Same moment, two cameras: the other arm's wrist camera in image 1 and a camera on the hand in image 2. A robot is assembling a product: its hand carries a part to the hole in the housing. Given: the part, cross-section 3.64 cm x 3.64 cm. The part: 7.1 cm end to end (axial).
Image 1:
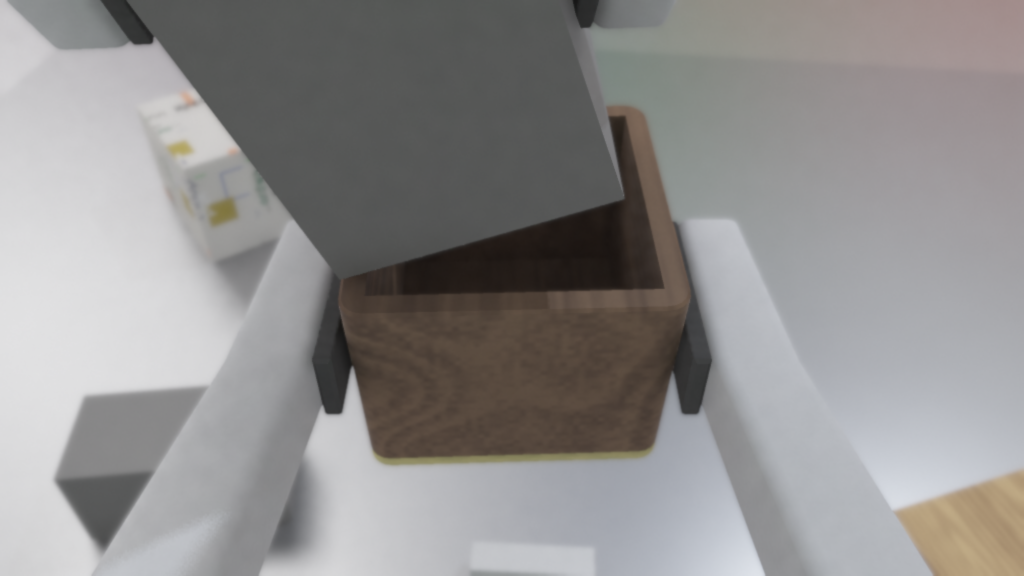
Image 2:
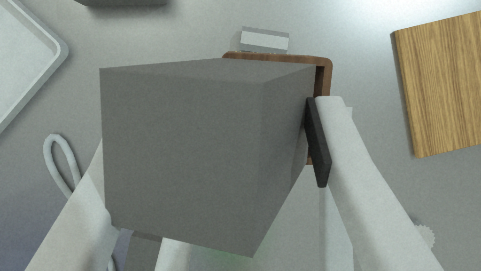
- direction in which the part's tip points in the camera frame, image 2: [0.32, -0.22, 0.92]
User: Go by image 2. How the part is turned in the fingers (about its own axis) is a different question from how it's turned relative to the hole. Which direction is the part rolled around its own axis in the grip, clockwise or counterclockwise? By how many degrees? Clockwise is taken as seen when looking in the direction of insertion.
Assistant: 4° clockwise
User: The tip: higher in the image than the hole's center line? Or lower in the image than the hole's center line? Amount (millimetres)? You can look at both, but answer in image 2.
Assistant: 1.8 mm higher
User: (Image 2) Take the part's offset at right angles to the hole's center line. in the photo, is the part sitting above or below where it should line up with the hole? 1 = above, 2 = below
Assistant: 1
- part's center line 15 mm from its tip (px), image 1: (430, 56)
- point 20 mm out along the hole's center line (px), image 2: (279, 120)
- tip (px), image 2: (263, 109)
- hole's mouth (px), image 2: (273, 111)
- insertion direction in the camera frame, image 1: [0.00, 0.69, 0.73]
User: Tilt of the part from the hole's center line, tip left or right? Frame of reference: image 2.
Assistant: right
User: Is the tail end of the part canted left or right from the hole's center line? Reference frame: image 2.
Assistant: left
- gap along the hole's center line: 7.0 mm
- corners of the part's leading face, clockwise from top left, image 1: (365, 109), (591, 33), (625, 200), (341, 281)
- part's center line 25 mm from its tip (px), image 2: (243, 121)
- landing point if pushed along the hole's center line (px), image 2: (262, 106)
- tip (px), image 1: (475, 148)
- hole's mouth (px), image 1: (510, 195)
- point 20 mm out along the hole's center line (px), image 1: (510, 68)
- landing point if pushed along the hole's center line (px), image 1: (477, 188)
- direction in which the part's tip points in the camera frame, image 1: [0.33, 0.63, 0.71]
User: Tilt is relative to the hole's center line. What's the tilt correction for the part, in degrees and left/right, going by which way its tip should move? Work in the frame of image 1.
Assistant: 20° left
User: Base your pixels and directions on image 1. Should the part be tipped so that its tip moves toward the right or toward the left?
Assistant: Its tip should move toward the left.
